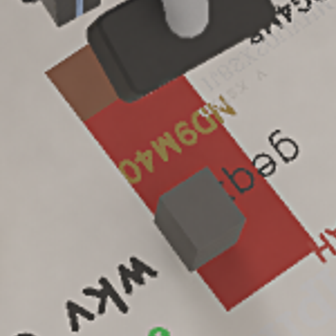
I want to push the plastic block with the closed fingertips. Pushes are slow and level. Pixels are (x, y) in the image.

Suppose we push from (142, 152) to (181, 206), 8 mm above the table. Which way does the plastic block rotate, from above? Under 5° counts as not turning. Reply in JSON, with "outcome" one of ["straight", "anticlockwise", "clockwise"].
{"outcome": "straight"}
